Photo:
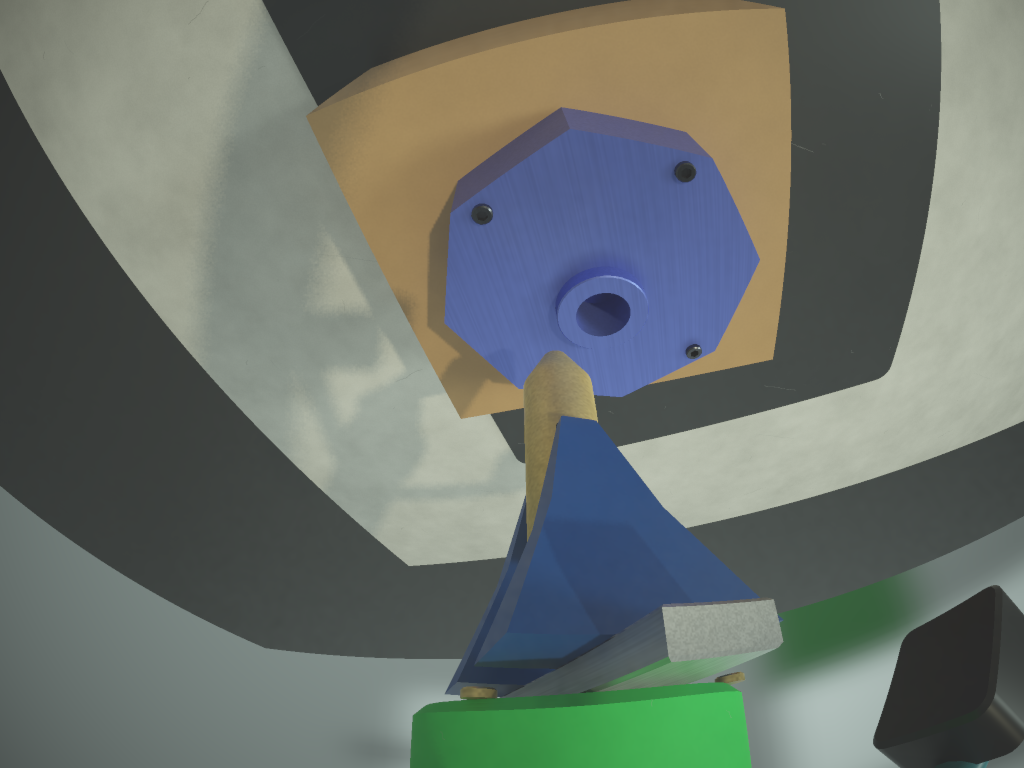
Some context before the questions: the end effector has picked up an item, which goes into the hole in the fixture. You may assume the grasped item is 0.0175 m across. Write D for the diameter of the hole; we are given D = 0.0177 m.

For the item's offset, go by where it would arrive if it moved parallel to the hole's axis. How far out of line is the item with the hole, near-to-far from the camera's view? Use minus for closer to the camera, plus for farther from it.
-9.0 mm
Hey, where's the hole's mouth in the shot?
(603, 315)
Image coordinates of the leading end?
(554, 359)
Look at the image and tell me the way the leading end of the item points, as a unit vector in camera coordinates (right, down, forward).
[0.00, -0.71, 0.70]
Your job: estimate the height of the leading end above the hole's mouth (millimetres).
25.6 mm
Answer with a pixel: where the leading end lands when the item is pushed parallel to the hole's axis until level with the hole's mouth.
(548, 301)
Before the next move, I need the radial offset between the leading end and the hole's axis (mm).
18.4 mm
